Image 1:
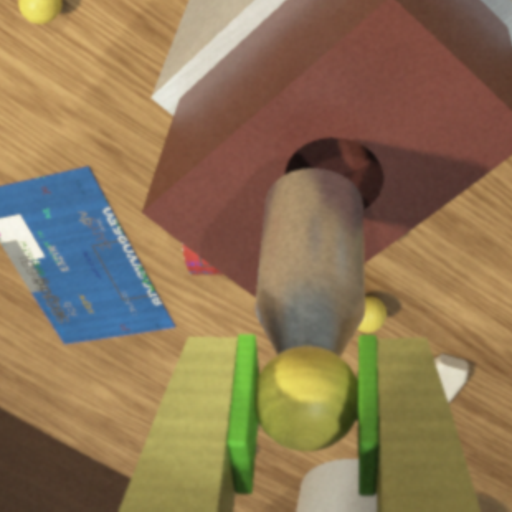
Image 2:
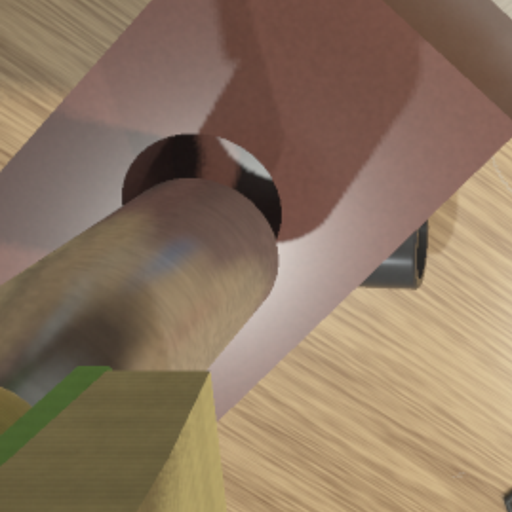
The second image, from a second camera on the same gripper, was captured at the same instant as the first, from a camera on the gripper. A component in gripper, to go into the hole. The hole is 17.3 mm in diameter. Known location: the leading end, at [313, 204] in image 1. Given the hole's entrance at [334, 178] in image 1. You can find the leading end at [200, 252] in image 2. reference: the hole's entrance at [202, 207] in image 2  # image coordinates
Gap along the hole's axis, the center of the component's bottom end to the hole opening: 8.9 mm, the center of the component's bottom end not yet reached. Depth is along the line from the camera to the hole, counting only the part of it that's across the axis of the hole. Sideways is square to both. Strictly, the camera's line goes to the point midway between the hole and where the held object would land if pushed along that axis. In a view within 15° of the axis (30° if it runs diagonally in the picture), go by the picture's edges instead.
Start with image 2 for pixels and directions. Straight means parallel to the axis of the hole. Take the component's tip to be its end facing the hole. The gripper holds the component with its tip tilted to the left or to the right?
The tip is tilted to the right.
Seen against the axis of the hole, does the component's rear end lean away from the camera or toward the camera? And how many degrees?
toward, 2 deg
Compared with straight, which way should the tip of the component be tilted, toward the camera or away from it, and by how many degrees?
Toward the camera, 2°
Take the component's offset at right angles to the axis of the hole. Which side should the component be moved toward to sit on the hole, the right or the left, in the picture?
left
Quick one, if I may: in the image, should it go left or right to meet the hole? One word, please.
left
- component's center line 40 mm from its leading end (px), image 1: [307, 398]
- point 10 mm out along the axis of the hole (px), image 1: [331, 214]
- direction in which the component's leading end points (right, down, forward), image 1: [0.05, -0.52, 0.85]
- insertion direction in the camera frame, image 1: [0.08, -0.46, 0.88]
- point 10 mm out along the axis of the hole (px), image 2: [164, 246]
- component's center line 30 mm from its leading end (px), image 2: [22, 410]
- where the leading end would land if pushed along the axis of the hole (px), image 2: [231, 217]
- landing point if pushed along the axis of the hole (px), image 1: [316, 172]
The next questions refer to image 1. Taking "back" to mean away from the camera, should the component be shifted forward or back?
back
